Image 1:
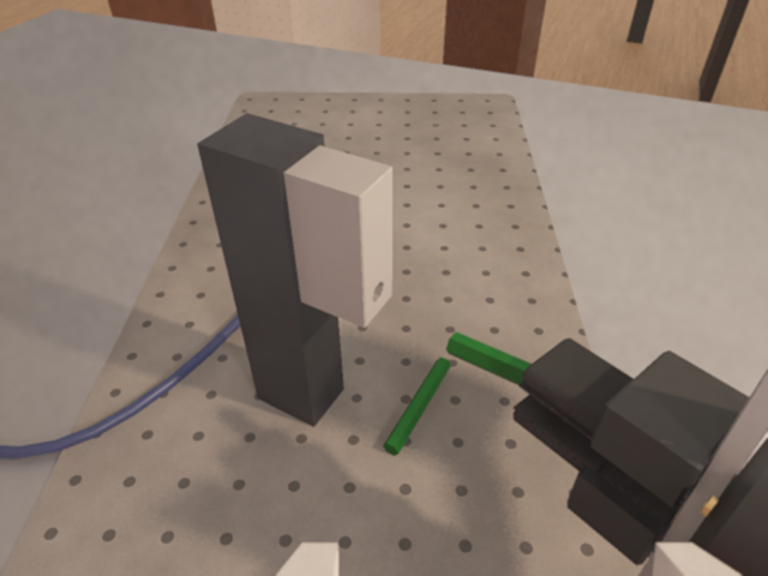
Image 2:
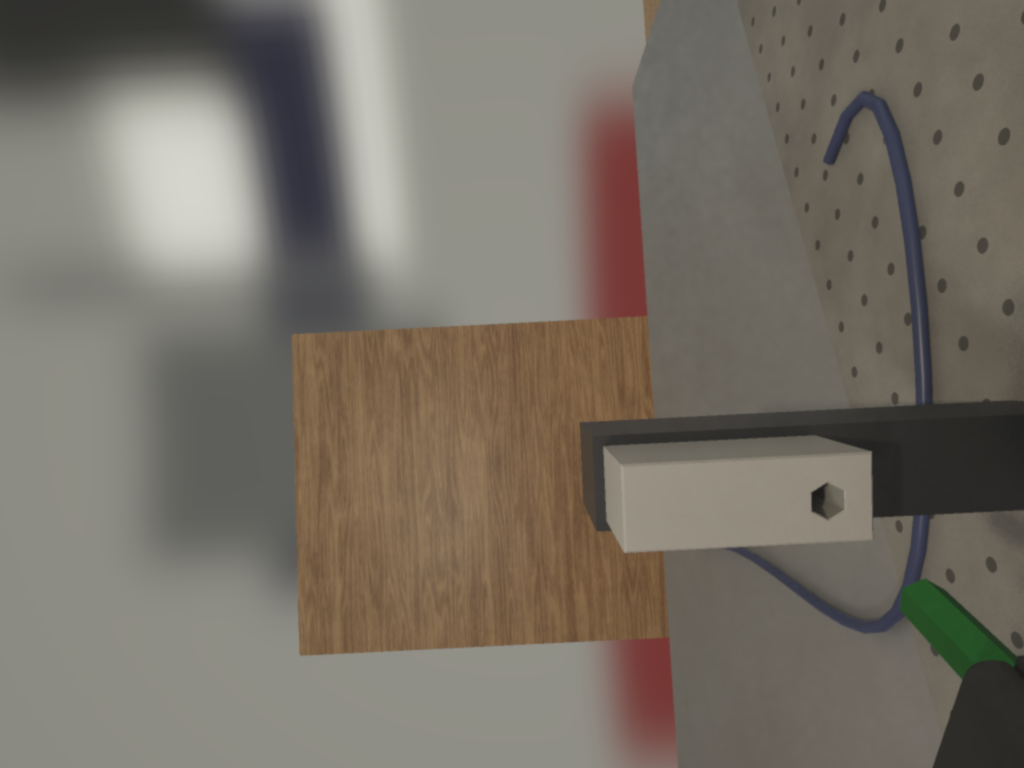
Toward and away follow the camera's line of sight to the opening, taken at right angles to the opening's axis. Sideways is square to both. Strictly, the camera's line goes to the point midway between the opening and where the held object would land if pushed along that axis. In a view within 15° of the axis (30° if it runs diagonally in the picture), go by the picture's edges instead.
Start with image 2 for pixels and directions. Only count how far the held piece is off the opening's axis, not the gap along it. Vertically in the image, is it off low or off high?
Low

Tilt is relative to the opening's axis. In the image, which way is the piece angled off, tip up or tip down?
Tip up

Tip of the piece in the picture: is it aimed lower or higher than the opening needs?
higher

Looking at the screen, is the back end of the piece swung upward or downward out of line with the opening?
downward

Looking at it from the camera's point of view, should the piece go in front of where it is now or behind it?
front

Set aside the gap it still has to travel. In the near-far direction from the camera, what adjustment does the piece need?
Move it nearer the camera.

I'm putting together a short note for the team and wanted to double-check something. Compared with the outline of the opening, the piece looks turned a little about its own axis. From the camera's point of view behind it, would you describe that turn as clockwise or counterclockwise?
Clockwise

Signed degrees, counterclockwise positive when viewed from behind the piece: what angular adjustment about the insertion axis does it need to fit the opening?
+2.9
